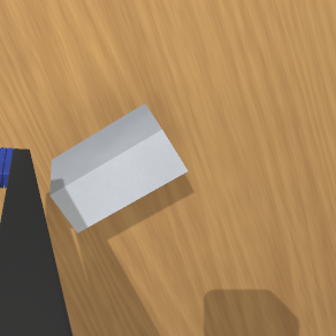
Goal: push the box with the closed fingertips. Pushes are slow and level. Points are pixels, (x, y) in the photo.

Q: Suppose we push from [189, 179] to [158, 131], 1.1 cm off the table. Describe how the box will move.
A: It slides, and turns counterclockwise by about 25° (seen from above).
